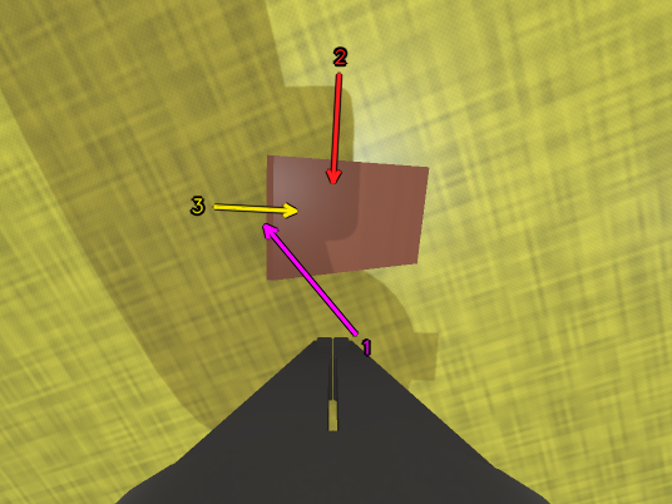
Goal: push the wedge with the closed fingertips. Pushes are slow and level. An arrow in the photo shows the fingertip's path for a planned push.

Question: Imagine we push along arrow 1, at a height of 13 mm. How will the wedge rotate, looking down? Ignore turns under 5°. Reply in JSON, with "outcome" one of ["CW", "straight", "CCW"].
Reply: {"outcome": "CW"}
